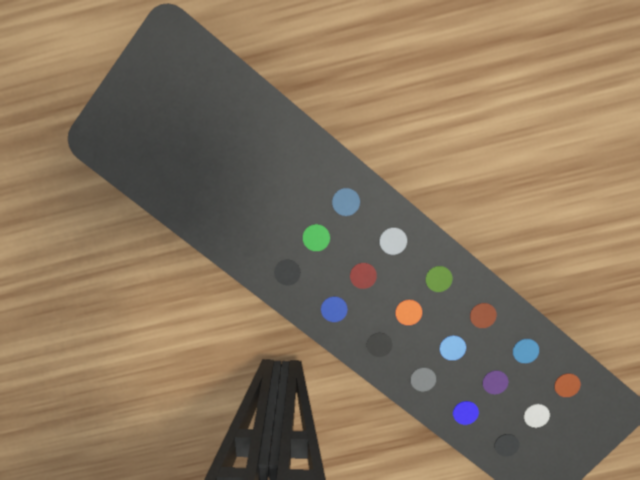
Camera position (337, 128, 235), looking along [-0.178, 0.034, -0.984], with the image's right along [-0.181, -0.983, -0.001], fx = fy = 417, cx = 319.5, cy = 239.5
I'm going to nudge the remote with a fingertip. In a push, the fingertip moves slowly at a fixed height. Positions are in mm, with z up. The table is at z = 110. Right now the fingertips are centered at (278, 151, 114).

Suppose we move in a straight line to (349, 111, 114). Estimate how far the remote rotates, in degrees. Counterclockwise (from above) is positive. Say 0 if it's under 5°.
-36

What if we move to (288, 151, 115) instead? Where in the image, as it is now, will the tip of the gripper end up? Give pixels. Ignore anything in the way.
(275, 340)

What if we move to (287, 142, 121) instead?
(302, 345)
